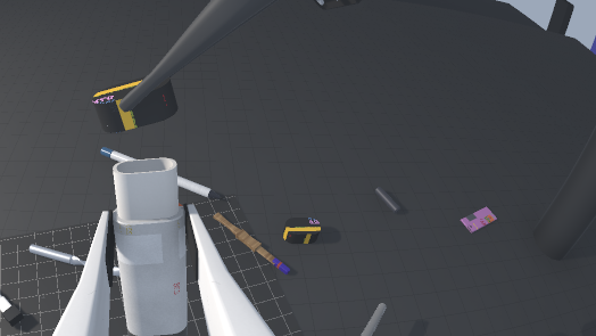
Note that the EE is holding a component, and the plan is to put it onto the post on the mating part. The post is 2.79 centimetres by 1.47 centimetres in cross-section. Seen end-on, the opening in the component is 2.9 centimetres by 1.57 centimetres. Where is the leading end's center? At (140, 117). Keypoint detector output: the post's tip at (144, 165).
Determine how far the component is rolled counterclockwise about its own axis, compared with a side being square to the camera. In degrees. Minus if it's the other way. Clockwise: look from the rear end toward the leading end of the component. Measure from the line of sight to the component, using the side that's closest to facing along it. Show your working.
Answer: Across its leading end, its midline runs from (102, 127) to (178, 107)
Square to the camera, that would run from (102, 129) to (177, 105)
So it's rolled about 7° clockwise
Final answer: -7

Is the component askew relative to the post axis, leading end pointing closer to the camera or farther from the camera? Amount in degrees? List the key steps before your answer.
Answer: Leading end at (140, 117)
10 mm back along its center line: (133, 95)
If it were straight, that would be at (138, 93)
The difference has a component of 0.6 px closer to the camera
At about 0.61 px/mm, that's 0.6 / 0.61 = 1.0 mm
Its rear end leans asin(1.0 / 10) = 6° that way, so its leading end points farther from the camera
Final answer: farther, 6°

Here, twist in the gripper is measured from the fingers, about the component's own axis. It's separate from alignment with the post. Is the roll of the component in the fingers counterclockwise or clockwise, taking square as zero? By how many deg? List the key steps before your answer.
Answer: Across its leading end, its midline runs from (102, 127) to (178, 107)
Square in the fingers, that would run from (104, 123) to (177, 110)
So it's rolled about 11° counterclockwise
Final answer: counterclockwise, 11°

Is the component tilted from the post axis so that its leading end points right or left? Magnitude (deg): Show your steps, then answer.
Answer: Leading end at (140, 117)
10 mm back along its center line: (133, 95)
If it were straight, that would be at (138, 93)
The difference has a component of 5.2 px left
At about 2.48 px/mm, that's 5.2 / 2.48 = 2.1 mm
Its rear end leans asin(2.1 / 10) = 12° that way, so its leading end points right
Final answer: right, 12°

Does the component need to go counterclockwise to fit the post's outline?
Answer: Yes

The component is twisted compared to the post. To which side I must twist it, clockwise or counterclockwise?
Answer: Counterclockwise
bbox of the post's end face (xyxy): [112, 158, 176, 174]
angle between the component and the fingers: 61°
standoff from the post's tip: 22.8 mm
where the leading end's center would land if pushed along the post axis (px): (144, 167)
